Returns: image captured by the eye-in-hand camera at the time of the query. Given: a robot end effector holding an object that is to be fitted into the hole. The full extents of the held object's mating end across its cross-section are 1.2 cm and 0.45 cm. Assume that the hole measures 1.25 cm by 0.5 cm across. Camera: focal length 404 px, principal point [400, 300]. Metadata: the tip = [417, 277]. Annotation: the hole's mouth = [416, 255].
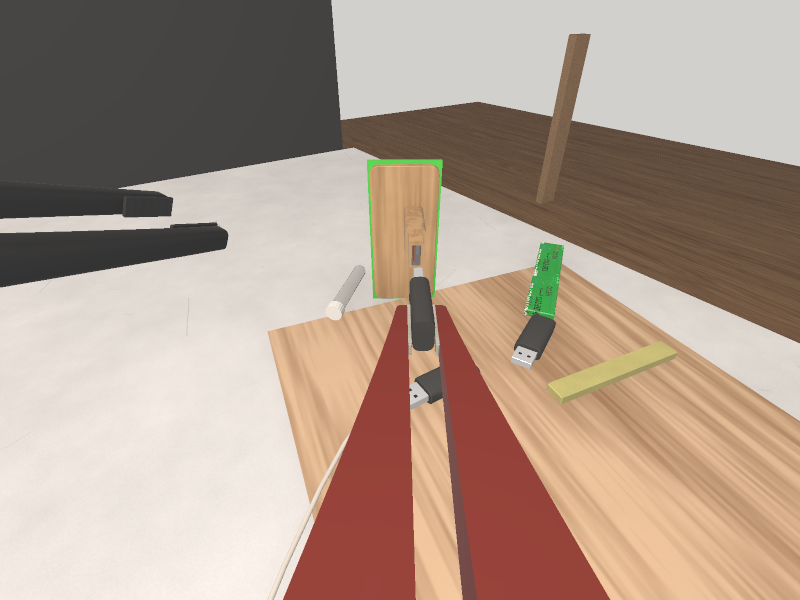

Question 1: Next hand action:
It's lined up and straight, so guide it straight in.

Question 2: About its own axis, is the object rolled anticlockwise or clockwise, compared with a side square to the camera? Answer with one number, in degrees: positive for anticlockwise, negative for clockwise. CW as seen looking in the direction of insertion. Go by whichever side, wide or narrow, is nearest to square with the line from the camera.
-6
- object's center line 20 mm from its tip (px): [419, 300]
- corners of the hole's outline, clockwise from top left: [411, 245], [421, 245], [420, 265], [411, 265]
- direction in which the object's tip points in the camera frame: [-0.02, -0.57, 0.82]
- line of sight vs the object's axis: 32 deg
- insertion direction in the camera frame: [-0.01, -0.57, 0.82]
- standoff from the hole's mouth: 23.1 mm
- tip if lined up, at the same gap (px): [418, 277]
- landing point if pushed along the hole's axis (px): [415, 255]
